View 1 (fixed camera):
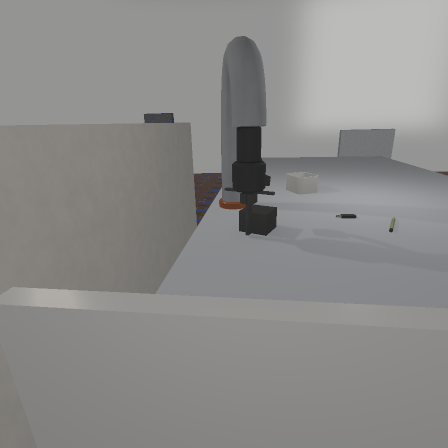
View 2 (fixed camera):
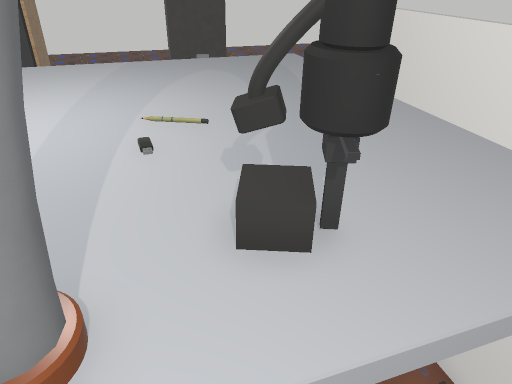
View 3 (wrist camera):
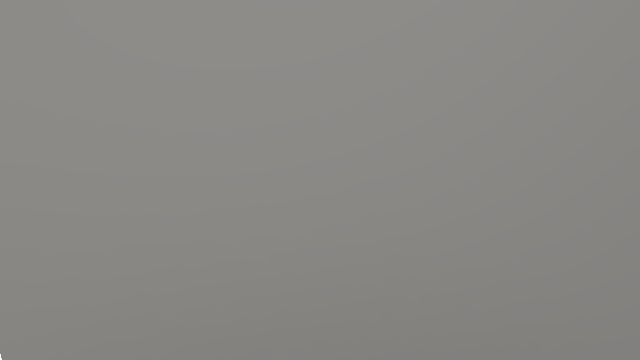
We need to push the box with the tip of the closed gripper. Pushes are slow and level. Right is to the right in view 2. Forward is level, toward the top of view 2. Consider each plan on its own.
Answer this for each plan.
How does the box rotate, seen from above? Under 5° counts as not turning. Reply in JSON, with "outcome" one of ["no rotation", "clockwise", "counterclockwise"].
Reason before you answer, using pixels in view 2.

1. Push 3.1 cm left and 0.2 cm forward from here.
Center of mass: (275, 205)
Path: (328, 227) to (296, 225)
The line of the push goes through the center of mass.
That leaves almost no lever to turn it.
Answer: {"outcome": "no rotation"}

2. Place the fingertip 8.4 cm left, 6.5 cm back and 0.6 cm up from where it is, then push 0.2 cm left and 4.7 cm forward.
Center of mass: (275, 205)
Path: (237, 266) to (237, 231)
Looking along the push, its line passes 3.5 cm left of the center of mass.
Pushing on the left turns it clockwise.
Answer: {"outcome": "clockwise"}

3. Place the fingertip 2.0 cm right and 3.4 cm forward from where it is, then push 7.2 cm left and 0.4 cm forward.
Center of mass: (275, 205)
Path: (342, 208) to (272, 205)
Looking along the push, its line passes 3.4 cm right of the center of mass.
Pushing on the right turns it counterclockwise.
Answer: {"outcome": "counterclockwise"}
